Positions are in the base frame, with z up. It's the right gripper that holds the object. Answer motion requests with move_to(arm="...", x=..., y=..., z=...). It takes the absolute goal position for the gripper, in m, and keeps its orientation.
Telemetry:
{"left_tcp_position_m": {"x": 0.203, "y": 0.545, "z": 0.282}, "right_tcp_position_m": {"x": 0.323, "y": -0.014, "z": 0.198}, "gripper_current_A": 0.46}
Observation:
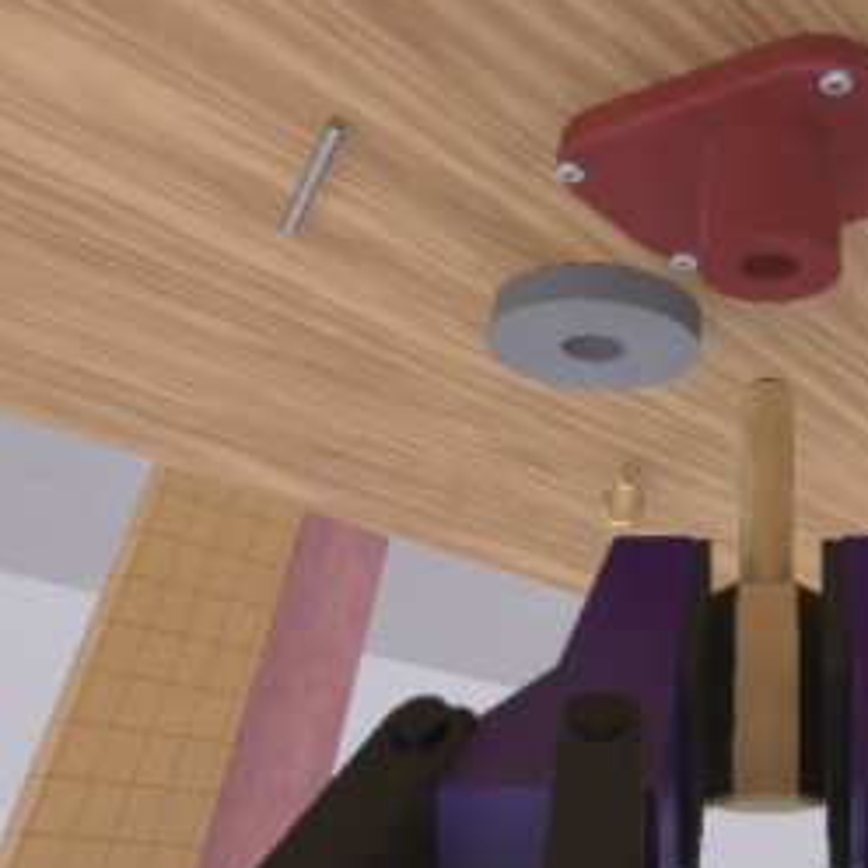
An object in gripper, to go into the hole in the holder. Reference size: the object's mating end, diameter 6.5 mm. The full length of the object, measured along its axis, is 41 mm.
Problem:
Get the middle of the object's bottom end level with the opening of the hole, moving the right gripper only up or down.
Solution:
move_to(arm="right", x=0.323, y=-0.014, z=0.180)
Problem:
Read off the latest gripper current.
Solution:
0.46 A
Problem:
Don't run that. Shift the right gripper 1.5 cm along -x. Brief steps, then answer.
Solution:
Now at {"x": 0.323, "y": -0.014, "z": 0.198}
Move by {"x": -0.015, "y": 0.000, "z": 0.000}
x: 0.323 - 0.015 = 0.308
y: -0.014 + 0.000 = -0.014
z: 0.198 + 0.000 = 0.198
Answer: move_to(arm="right", x=0.308, y=-0.014, z=0.198)
